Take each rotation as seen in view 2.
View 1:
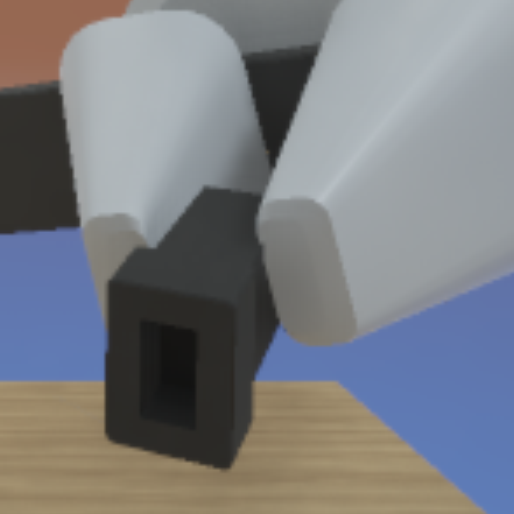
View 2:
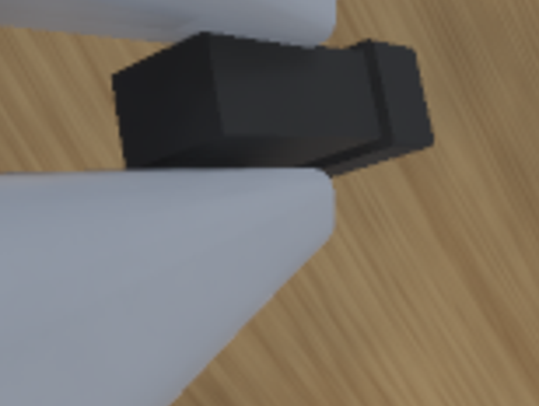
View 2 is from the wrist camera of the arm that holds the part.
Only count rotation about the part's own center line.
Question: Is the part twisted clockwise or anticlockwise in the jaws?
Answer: anticlockwise
